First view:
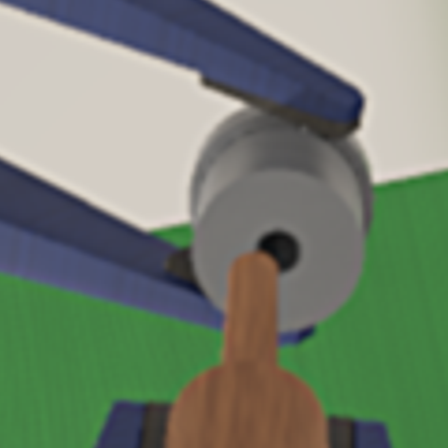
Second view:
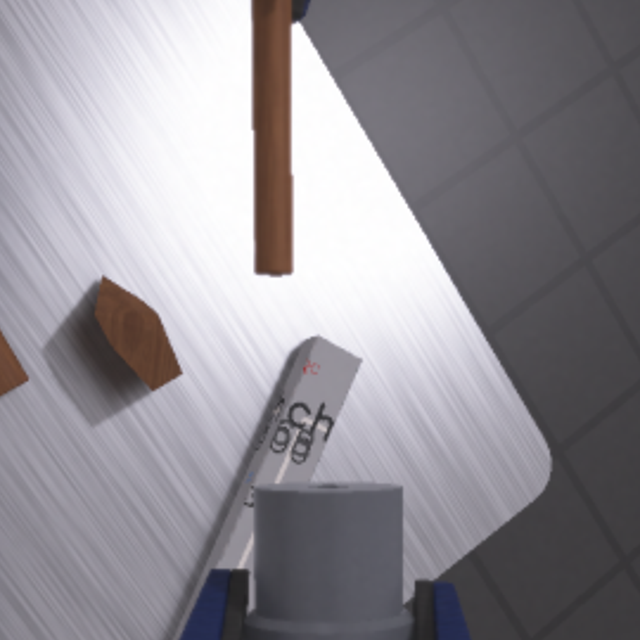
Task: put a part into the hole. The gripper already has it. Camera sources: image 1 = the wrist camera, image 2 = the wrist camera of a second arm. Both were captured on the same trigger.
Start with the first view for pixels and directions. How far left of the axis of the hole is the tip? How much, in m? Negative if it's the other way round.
0.0023
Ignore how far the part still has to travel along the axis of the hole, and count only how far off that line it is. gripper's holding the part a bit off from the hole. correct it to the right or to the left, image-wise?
to the right
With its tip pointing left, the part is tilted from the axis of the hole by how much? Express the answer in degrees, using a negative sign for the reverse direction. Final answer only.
1
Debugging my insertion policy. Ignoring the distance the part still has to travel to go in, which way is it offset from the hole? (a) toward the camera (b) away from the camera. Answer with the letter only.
a
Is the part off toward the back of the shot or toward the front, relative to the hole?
Toward the front
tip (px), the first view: (253, 274)
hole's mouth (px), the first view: (278, 251)
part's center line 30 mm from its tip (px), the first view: (248, 398)
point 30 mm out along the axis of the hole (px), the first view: (271, 355)
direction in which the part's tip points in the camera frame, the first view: [-0.02, -0.39, 0.92]
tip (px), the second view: (273, 274)
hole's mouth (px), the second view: (328, 486)
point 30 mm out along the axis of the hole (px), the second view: (326, 244)
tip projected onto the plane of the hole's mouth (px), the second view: (276, 488)
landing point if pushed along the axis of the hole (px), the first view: (261, 191)
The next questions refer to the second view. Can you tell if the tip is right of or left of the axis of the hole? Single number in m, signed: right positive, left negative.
-0.0065
